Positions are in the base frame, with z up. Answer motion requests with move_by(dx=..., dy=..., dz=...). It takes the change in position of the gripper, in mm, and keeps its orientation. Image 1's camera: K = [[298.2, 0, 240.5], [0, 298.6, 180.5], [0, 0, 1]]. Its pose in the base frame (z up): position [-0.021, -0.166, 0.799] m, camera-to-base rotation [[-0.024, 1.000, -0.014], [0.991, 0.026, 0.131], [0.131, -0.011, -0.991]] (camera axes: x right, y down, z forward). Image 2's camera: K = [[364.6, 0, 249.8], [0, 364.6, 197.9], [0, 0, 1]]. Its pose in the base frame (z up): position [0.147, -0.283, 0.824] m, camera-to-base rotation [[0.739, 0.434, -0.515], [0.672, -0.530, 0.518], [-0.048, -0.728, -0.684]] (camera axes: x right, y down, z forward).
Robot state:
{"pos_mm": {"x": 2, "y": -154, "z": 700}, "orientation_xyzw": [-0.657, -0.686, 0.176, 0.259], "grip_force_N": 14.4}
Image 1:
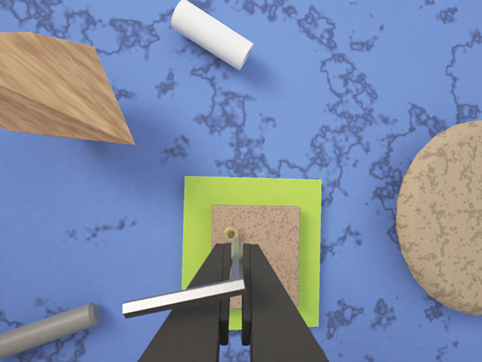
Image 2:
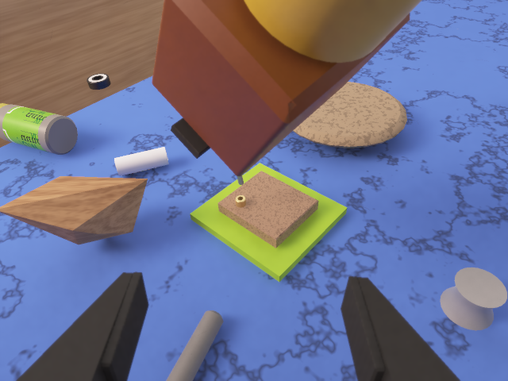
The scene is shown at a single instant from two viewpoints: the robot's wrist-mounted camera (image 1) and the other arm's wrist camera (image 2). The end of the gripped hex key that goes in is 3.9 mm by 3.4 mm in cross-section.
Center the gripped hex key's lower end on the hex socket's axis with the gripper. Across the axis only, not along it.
move_by(dx=-1, dy=-2, dz=0)
